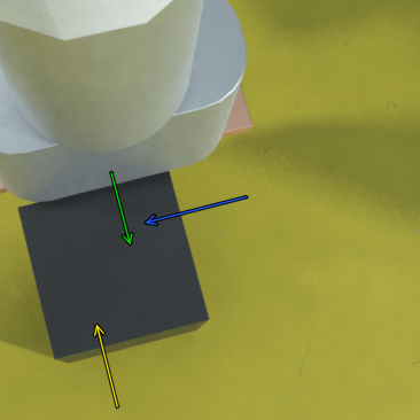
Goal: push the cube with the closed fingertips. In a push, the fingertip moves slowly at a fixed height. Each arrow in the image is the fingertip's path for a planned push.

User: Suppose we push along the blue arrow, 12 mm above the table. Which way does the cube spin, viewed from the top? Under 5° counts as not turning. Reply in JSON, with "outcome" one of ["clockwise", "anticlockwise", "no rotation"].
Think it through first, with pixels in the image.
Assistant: The push goes from (246, 197) to (146, 222).
In the image, it goes mostly left.
The center of mass is at (114, 274). Projected to the push's height, it's at (115, 279).
The push's line passes above the center of mass.
Pushing left, above the center of mass, turns it counterclockwise.
Answer: {"outcome": "anticlockwise"}
